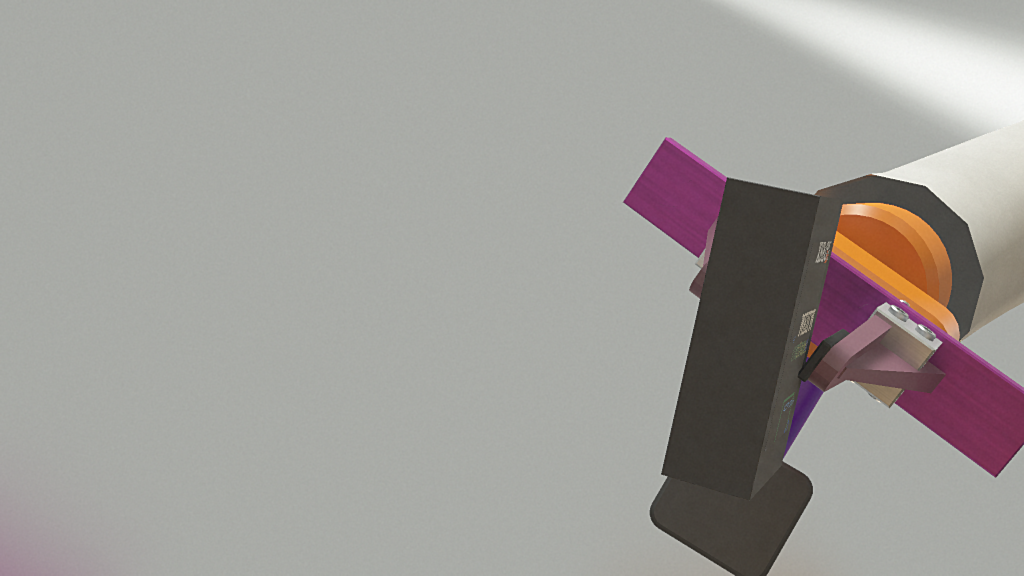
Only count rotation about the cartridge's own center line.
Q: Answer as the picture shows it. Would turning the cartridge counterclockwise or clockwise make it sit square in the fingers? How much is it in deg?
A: 23 degrees clockwise
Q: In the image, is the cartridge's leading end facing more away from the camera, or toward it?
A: Toward
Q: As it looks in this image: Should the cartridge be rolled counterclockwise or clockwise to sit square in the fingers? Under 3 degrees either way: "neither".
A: Clockwise
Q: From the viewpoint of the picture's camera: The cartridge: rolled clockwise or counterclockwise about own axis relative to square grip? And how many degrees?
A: 23 degrees counterclockwise
